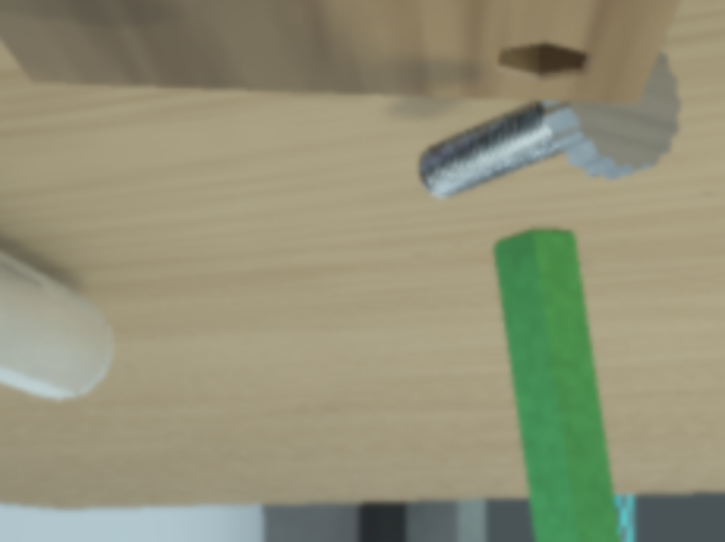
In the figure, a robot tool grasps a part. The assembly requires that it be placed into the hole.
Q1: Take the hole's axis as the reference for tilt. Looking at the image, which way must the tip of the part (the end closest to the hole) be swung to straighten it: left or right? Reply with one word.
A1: right

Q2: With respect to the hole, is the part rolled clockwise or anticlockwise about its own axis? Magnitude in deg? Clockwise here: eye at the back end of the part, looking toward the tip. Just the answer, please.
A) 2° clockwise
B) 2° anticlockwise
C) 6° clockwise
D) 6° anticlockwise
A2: D

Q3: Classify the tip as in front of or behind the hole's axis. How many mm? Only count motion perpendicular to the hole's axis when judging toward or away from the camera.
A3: 0.1 mm in front
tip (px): (534, 241)
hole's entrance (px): (542, 62)
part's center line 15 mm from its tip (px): (557, 402)
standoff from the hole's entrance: 16.2 mm
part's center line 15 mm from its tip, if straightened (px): (534, 406)
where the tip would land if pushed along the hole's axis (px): (533, 62)
